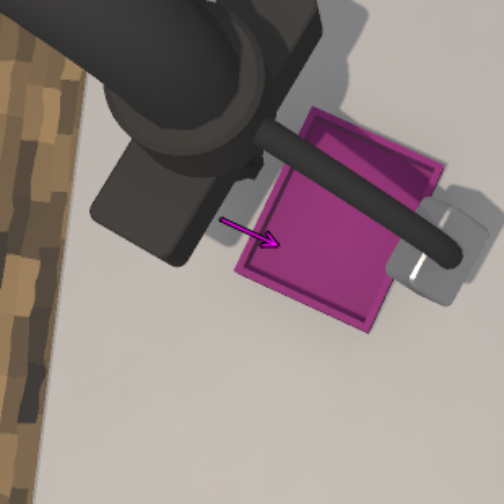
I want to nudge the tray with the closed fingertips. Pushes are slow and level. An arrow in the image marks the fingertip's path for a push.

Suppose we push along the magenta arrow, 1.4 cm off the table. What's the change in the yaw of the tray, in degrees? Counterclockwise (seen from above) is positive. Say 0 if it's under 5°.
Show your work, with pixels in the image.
The push goes from (221, 219) to (276, 244).
In the image, it goes mostly right.
The center of mass is at (340, 220).
The push's line passes below the center of mass.
Pushing right, below the center of mass, turns it counterclockwise.
Answer: 14
